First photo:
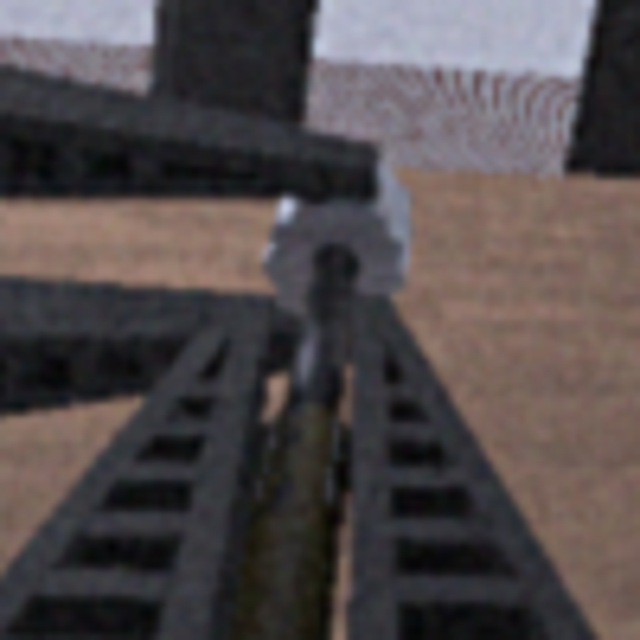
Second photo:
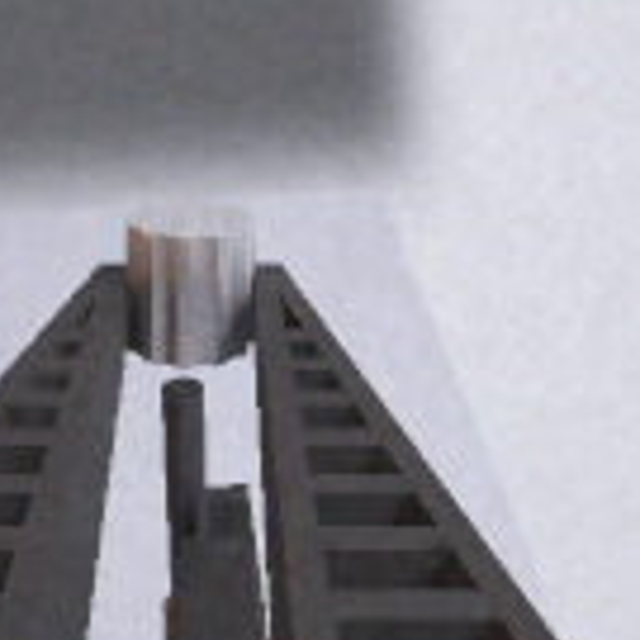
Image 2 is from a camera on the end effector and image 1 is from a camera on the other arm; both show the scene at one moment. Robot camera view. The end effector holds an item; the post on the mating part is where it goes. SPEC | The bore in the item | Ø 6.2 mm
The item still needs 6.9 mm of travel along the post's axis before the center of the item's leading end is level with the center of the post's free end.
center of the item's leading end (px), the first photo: (334, 267)

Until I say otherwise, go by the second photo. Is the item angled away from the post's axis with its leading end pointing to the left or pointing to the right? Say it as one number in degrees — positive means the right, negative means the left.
-2
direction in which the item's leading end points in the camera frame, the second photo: [-0.02, 0.96, 0.29]
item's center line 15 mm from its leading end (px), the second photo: (190, 235)
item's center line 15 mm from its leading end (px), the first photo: (346, 220)
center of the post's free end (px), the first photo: (330, 297)
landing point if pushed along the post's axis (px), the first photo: (331, 288)

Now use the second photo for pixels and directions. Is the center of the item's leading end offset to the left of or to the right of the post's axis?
right

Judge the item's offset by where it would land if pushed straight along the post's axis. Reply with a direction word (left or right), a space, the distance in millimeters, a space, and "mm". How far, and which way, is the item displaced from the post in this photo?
right 1.2 mm
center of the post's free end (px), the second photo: (182, 387)
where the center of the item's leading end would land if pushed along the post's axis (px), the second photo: (190, 387)
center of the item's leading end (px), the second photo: (189, 341)
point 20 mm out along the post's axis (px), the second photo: (176, 250)

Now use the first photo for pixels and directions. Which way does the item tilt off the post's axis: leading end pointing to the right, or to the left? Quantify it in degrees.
left, 2°
